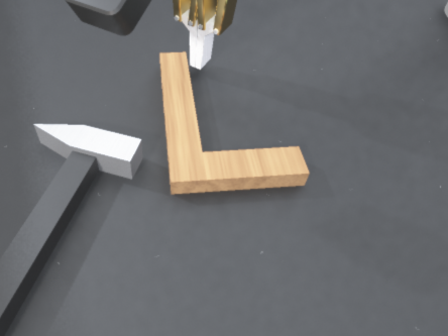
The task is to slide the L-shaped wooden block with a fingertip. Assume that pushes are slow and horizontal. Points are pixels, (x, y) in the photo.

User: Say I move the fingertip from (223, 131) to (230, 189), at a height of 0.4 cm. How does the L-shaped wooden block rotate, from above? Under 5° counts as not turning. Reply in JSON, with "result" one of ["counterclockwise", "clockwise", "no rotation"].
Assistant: {"result": "clockwise"}
